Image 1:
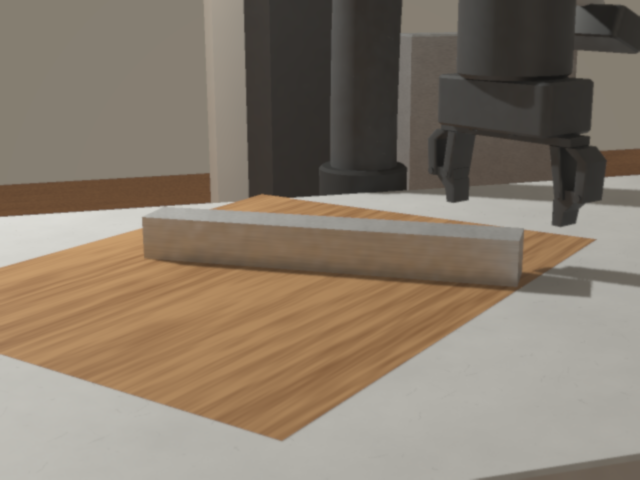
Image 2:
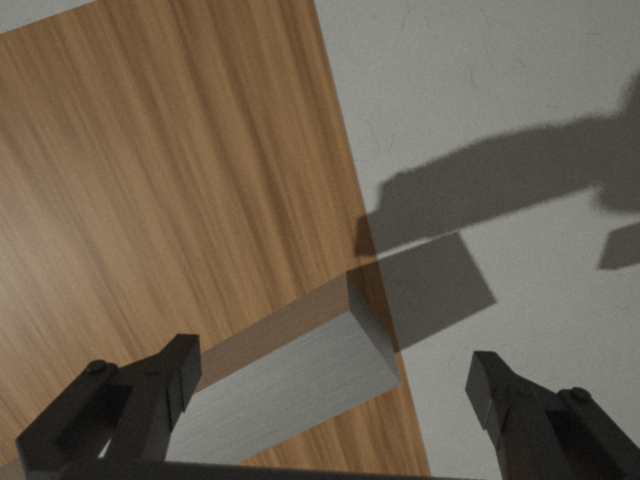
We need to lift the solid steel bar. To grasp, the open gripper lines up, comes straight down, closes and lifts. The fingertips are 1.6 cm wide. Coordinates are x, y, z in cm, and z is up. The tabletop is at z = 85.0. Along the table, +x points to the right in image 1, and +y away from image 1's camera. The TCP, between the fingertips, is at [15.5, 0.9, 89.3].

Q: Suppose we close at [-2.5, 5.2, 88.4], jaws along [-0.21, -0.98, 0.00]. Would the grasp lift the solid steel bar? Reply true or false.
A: false
